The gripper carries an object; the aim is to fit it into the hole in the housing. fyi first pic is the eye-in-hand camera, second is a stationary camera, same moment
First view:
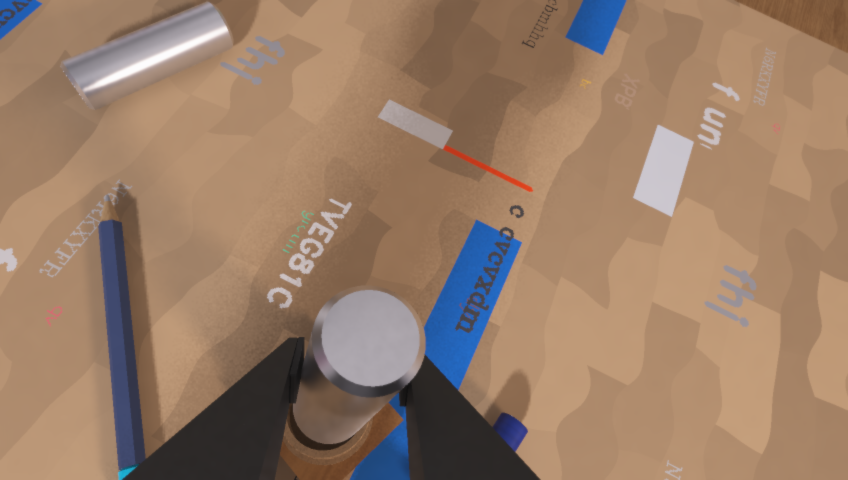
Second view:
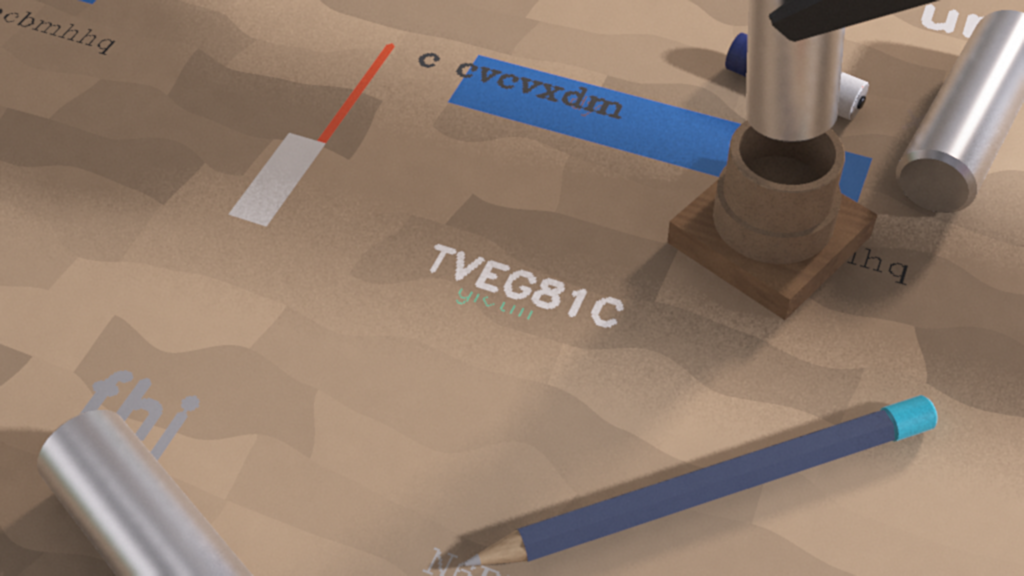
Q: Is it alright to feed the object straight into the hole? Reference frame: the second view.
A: No. Tilt the object's rear end 6.4° to the right and 4.9° nearer to the camera, pivoting on its bottom. Shift the object 2 mm nearer to the camera. Then guide it straight in.
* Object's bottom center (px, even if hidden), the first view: [330, 405]
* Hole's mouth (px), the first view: [325, 409]
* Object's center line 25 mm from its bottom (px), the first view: [339, 390]
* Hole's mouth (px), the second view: [787, 150]
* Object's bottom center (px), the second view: [791, 117]
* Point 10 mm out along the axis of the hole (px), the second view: [792, 126]
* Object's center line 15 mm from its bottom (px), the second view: [793, 76]
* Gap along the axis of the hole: 12 mm
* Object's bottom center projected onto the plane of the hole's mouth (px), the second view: [785, 145]
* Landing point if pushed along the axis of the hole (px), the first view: [330, 408]
